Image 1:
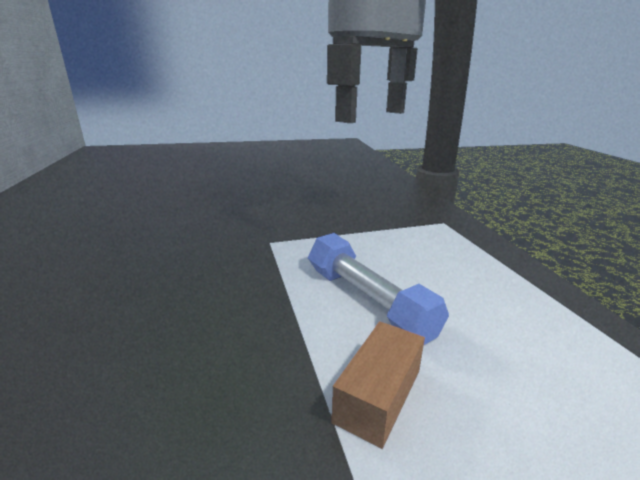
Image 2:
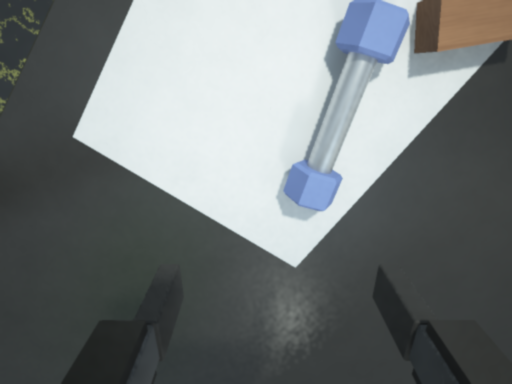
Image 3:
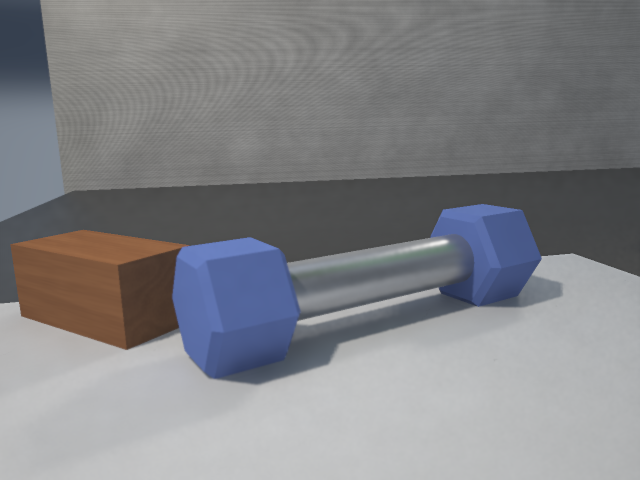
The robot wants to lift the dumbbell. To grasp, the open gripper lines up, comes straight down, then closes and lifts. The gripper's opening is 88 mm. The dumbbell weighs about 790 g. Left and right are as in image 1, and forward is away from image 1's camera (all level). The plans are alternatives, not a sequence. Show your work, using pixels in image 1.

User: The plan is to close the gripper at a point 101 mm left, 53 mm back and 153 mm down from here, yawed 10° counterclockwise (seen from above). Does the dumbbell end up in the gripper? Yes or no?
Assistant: Open fingertips: (252, 285) and (299, 250)
Their height above the table: 25 mm
Way in: clear.
Between the pads: nothing. They close 6 mm to the side of it.
Answer: No

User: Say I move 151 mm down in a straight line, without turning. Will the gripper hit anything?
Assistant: Path of the gripper's tip: (372, 117) to (364, 244)
Height above the table: 178 mm to 27 mm
After 135 mm, a finger hits the dumbbell at (336, 242).
Answer: Yes
